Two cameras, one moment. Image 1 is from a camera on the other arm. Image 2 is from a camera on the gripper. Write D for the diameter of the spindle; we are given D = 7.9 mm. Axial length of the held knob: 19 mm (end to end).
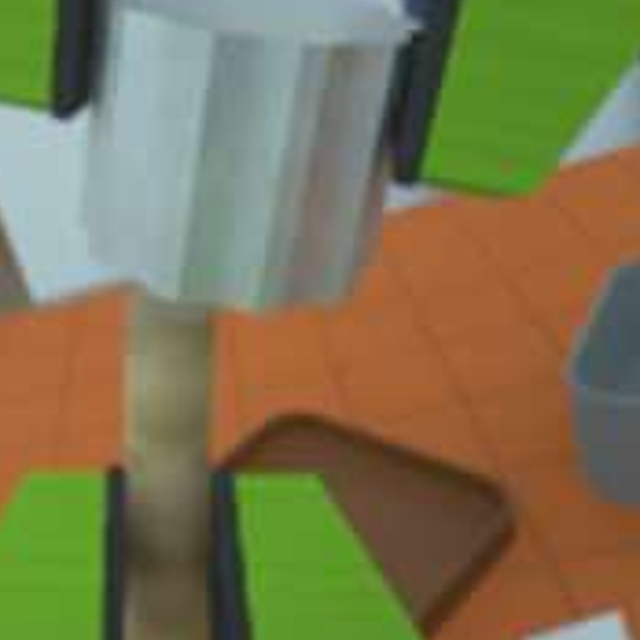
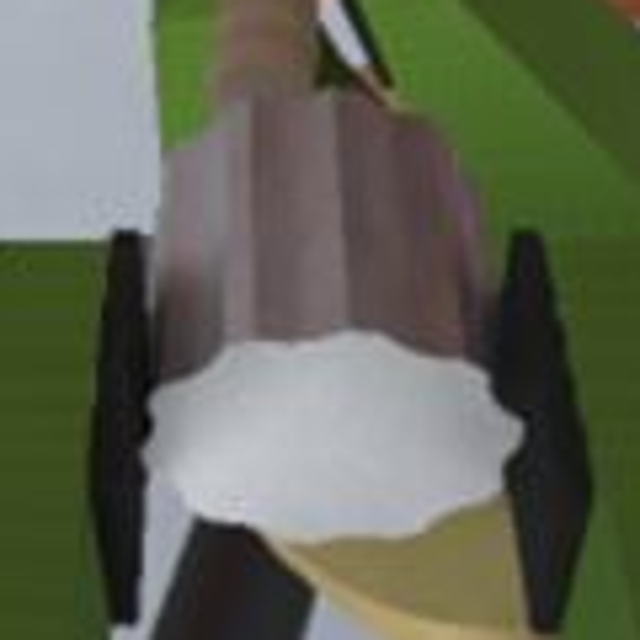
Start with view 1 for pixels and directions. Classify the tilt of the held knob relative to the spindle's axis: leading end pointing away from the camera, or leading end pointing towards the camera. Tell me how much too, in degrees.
2° towards
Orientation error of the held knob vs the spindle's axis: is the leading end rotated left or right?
left
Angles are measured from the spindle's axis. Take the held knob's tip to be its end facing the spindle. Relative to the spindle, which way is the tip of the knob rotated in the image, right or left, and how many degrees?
Left, 6 degrees
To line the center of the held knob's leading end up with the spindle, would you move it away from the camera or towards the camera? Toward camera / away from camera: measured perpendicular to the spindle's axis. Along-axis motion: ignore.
away
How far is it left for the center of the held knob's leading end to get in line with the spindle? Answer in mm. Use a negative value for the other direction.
+4.0
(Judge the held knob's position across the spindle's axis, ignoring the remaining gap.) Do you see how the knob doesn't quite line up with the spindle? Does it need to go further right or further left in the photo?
It needs to go further left.
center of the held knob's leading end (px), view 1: (222,241)
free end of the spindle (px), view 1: (171,301)
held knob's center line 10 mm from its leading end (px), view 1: (241,120)
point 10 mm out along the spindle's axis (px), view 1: (173,193)
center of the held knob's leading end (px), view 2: (315,202)
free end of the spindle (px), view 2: (259,100)
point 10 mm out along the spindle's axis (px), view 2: (247,211)
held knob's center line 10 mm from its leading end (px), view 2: (322,323)
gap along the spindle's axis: 7.3 mm
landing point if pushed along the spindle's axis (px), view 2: (320,122)
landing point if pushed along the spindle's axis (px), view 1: (218,321)
